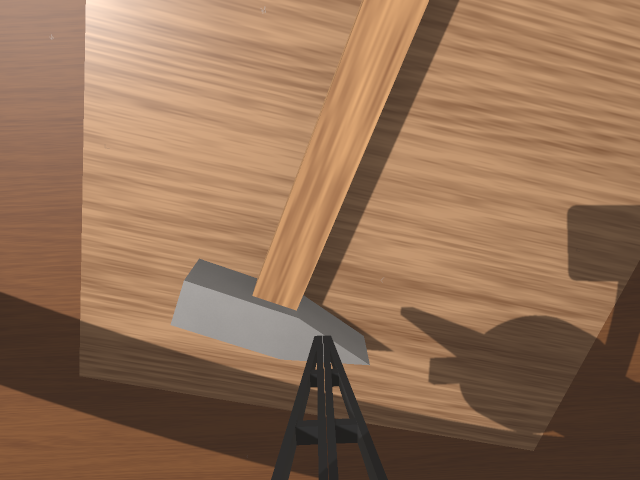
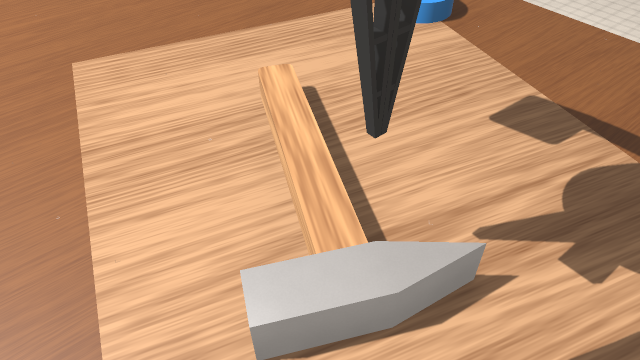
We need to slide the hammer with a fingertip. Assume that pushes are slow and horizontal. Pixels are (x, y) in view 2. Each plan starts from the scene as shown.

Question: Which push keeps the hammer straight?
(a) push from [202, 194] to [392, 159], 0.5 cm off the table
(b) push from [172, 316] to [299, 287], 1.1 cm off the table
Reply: (b)

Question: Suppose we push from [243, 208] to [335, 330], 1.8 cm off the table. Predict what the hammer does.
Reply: It slides, and turns counterclockwise by about 35° (seen from above).

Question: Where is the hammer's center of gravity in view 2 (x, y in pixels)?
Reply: [340, 275]

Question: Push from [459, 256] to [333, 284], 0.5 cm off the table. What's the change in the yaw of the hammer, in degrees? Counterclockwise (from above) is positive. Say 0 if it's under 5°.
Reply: 0

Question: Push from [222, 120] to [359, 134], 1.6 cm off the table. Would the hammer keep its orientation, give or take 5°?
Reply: No

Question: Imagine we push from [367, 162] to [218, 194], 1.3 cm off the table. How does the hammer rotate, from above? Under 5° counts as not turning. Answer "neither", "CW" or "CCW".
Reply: CCW

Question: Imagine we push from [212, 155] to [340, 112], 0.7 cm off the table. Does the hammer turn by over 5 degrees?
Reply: Yes

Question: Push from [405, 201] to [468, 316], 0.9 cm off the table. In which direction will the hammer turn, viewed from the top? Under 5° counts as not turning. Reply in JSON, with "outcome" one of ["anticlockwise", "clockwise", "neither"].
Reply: {"outcome": "clockwise"}

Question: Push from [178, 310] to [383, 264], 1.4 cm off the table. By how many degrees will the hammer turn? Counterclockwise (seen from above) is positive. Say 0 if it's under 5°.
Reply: 0
